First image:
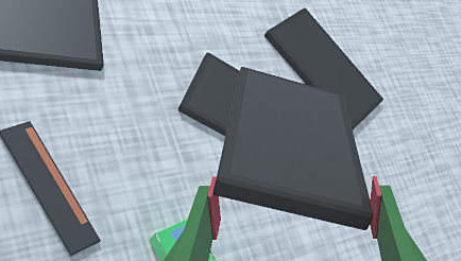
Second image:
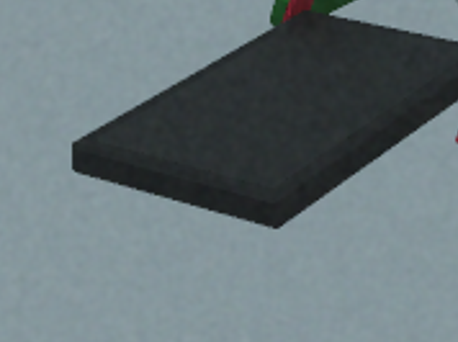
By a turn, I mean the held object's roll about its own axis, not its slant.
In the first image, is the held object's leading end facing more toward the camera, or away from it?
away
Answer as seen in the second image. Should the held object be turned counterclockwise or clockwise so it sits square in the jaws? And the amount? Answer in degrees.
clockwise, 17°
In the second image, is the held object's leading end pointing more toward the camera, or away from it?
toward
